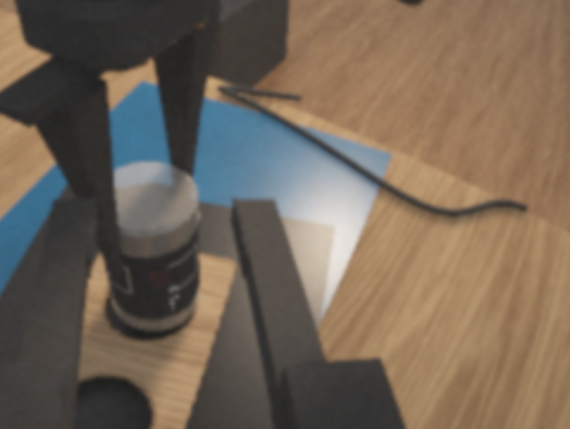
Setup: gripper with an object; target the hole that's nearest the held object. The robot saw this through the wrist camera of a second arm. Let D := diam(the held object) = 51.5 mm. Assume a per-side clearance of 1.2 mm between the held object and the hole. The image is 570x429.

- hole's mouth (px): x=149, y=300
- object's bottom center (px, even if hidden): x=156, y=295
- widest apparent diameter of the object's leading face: 81 px
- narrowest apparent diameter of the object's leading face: 65 px
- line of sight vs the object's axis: 36 deg
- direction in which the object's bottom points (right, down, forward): [0.09, 0.69, 0.72]
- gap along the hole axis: 4.4 mm
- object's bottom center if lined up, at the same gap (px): x=148, y=295
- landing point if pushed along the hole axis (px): x=156, y=299
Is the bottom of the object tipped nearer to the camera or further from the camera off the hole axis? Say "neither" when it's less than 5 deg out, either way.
neither
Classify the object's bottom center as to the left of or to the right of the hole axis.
right
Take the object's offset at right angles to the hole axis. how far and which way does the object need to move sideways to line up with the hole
4.4 mm left
